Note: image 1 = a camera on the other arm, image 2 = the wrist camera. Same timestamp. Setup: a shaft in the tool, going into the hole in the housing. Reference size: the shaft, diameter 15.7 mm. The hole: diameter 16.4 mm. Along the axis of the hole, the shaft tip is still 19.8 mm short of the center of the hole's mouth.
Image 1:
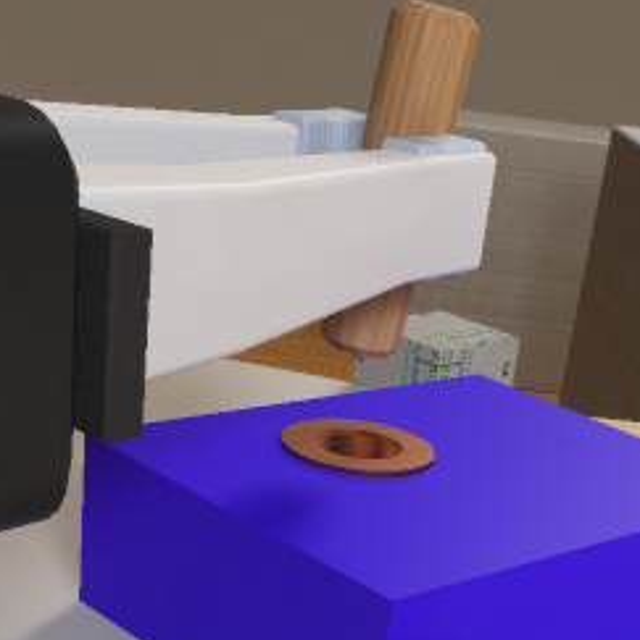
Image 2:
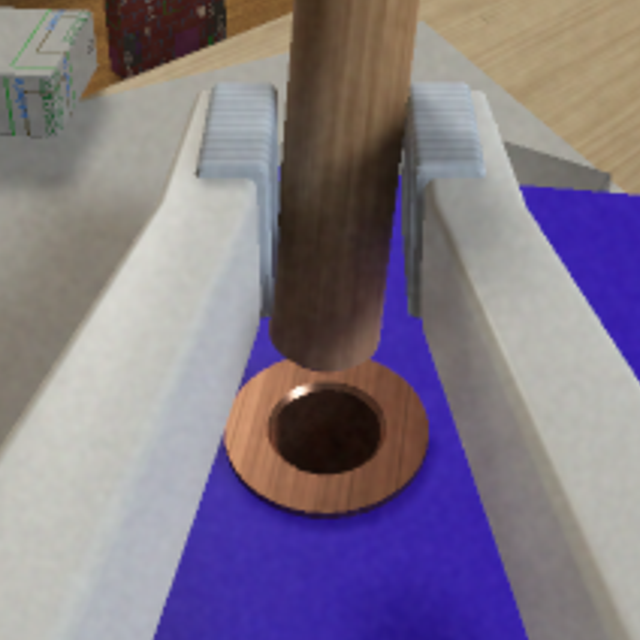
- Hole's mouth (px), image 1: (358, 443)
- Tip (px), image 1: (357, 347)
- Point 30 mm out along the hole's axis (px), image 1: (377, 292)
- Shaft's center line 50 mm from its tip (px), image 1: (423, 70)
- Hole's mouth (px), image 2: (326, 426)
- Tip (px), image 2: (323, 344)
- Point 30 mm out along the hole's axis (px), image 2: (325, 269)
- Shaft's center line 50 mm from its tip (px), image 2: (354, 21)
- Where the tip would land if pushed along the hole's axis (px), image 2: (324, 445)
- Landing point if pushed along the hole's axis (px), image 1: (345, 446)
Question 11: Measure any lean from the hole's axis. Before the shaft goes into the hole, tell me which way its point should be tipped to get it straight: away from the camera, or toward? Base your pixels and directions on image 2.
Away
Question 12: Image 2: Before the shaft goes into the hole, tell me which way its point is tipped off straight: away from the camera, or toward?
Toward
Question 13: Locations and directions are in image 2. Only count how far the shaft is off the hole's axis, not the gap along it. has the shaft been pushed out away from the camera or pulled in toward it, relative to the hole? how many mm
pulled in toward the camera, 3.7 mm
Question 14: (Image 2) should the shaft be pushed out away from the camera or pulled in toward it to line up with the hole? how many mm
pushed out away from the camera, 3.7 mm
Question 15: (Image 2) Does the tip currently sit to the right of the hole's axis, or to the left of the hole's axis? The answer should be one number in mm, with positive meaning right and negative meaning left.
-0.4
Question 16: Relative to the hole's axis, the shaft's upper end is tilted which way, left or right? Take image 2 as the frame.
Right
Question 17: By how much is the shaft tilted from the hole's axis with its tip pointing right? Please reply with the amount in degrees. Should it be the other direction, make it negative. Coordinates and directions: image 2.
-5
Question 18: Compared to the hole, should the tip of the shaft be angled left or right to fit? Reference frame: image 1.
Right.
